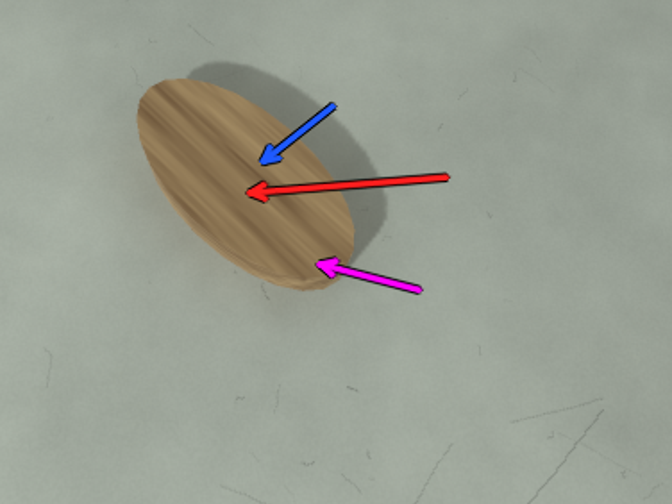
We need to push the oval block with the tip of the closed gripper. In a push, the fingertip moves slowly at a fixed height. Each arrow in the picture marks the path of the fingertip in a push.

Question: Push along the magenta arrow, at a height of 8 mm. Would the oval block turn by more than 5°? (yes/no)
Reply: yes
